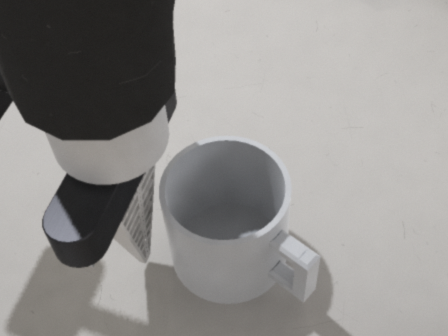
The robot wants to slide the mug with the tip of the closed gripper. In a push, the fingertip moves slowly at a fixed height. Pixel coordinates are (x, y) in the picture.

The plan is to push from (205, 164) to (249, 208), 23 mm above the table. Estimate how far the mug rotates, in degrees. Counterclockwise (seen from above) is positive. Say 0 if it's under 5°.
-19
